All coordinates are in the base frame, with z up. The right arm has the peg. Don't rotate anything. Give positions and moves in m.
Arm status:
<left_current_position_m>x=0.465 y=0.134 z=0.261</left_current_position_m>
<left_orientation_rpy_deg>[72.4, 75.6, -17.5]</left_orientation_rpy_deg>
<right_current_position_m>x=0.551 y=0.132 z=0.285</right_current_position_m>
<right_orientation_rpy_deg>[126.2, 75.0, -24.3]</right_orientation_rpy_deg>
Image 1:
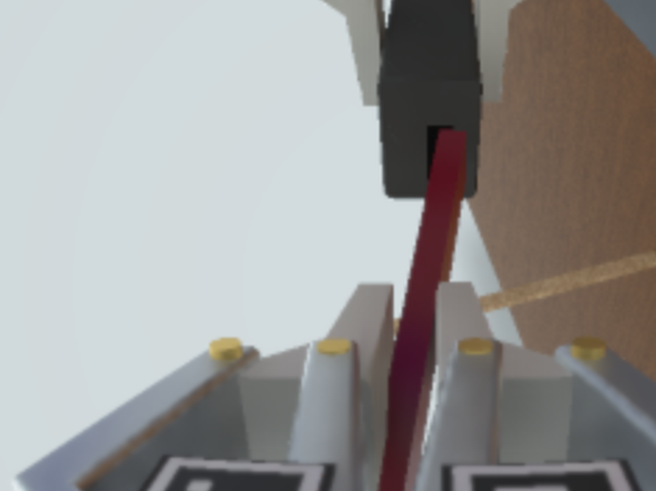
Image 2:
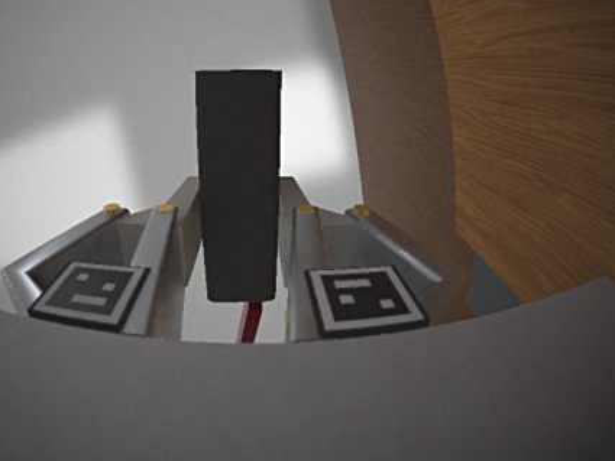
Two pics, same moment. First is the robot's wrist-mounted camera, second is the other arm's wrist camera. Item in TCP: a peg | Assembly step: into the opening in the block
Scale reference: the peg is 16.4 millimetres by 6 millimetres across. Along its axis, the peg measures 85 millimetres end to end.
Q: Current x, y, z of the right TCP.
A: x=0.551 y=0.132 z=0.285
